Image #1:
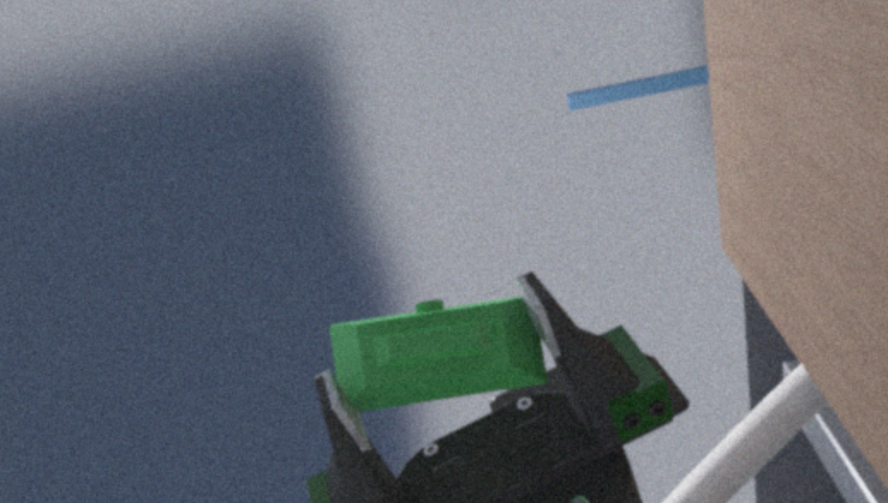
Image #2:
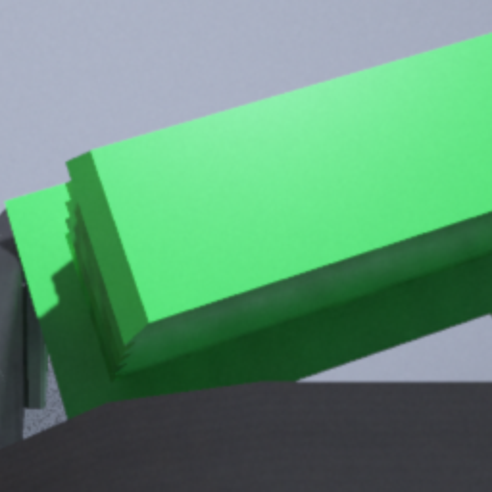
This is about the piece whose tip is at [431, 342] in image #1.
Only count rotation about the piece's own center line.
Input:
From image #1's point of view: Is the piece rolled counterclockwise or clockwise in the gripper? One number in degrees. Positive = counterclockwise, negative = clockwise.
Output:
-18

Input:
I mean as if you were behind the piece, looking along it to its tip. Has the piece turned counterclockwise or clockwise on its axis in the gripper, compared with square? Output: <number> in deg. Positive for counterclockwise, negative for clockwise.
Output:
+18

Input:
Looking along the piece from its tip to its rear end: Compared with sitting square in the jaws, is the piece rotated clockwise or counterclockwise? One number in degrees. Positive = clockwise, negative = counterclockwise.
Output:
+18
